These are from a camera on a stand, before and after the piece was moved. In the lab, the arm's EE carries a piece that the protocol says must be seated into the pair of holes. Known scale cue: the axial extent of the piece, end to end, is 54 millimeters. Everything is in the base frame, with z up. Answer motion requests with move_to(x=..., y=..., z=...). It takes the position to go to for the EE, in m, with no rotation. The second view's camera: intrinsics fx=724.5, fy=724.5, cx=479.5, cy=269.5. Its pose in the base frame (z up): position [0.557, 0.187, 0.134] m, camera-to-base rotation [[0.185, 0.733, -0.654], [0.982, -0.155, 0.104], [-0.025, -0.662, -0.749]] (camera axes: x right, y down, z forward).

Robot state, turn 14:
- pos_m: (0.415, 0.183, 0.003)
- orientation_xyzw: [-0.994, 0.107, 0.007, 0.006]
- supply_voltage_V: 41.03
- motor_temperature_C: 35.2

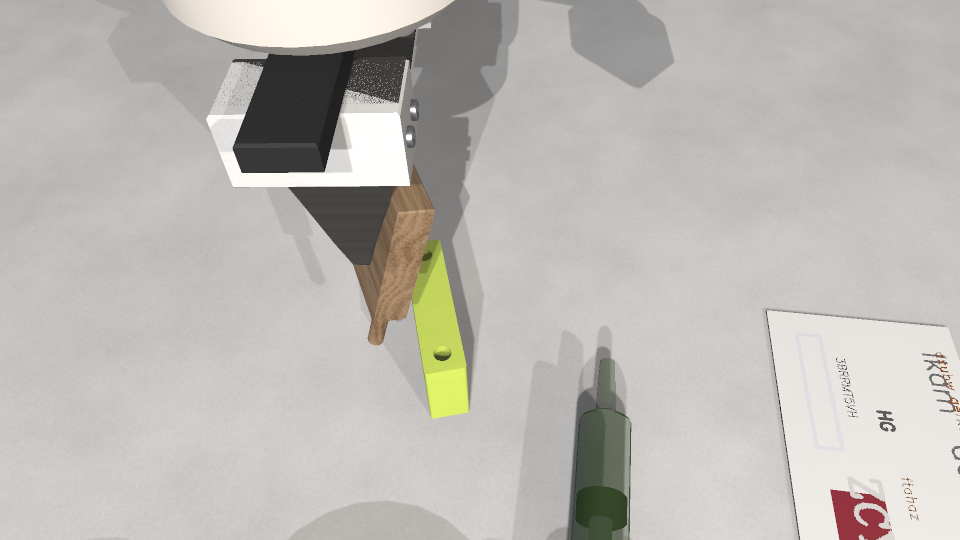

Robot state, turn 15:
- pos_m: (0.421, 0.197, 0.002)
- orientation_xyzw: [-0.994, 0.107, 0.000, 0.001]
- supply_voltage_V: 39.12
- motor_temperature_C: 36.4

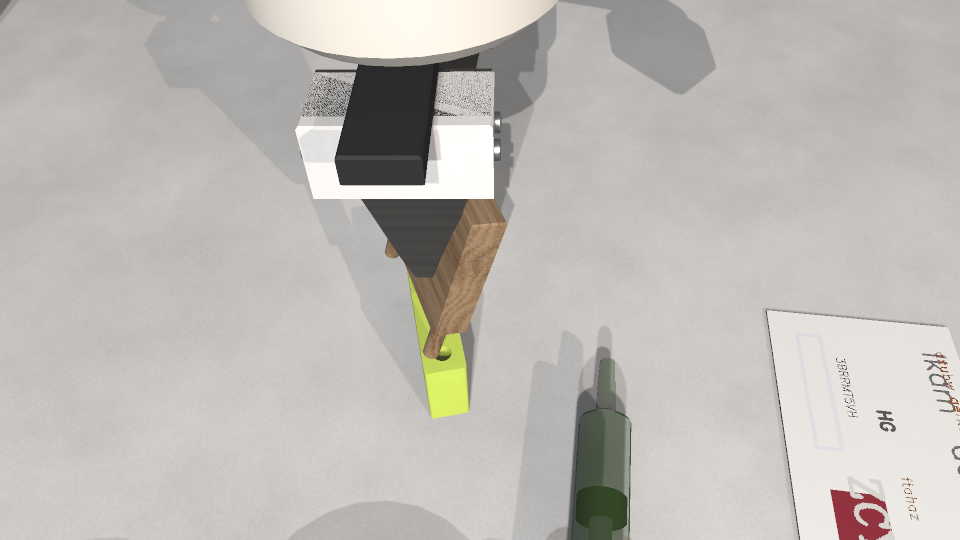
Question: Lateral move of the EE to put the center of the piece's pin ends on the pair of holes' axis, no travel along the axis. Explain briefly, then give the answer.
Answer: Now at (0.421, 0.197, 0.002)
Move by (0.000, 0.006, 0.000)
x: 0.421 + 0.000 = 0.421
y: 0.197 + 0.006 = 0.203
z: 0.002 + 0.000 = 0.002
Final answer: move_to(x=0.421, y=0.203, z=0.002)

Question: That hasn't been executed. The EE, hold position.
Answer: move_to(x=0.421, y=0.197, z=0.002)

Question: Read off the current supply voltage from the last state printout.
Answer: 39.12 V
